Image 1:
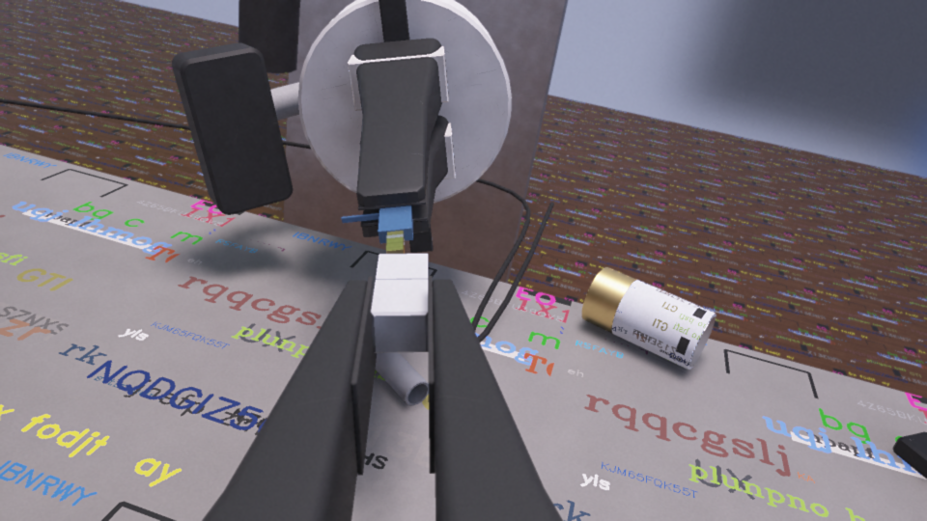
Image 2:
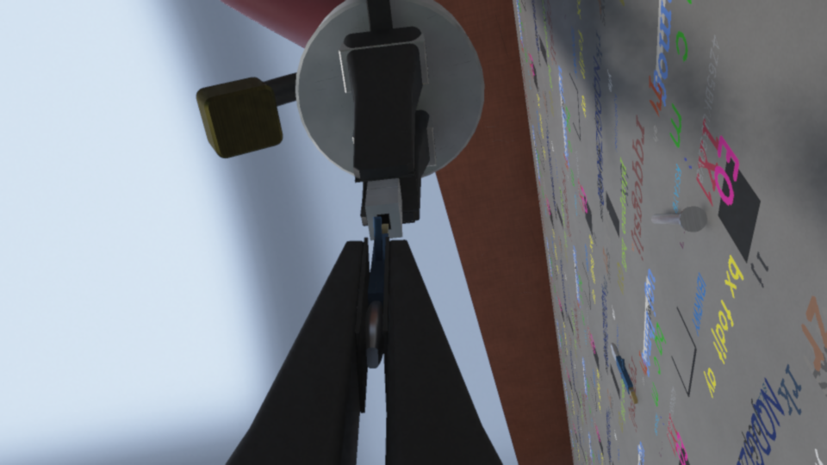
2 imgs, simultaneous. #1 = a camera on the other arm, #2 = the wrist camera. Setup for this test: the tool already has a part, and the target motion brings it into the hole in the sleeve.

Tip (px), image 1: (395, 254)
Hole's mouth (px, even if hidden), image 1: (404, 272)
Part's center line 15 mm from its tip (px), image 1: (395, 227)
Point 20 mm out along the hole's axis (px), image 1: (406, 233)
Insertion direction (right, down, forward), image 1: [0.04, 0.44, -0.90]
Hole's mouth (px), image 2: (384, 222)
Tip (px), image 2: (383, 230)
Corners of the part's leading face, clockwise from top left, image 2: (378, 223), (388, 223), (388, 237), (379, 237)
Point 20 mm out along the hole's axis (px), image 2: (382, 259)
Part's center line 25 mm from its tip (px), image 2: (379, 281)
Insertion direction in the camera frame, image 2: [-0.02, -0.45, 0.89]
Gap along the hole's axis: 9 mm
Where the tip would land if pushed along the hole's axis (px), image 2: (384, 214)
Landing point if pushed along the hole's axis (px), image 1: (393, 274)

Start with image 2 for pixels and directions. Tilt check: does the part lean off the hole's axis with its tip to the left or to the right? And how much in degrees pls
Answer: 1.2° right

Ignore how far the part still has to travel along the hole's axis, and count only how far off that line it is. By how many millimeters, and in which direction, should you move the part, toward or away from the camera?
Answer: 2 mm away from the camera

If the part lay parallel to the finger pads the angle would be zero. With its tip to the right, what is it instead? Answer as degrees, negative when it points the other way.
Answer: 1.1

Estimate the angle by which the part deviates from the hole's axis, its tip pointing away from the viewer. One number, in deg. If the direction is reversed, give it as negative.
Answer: 1.6

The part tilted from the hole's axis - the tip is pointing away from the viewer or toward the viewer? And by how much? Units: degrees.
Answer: 1.6° away
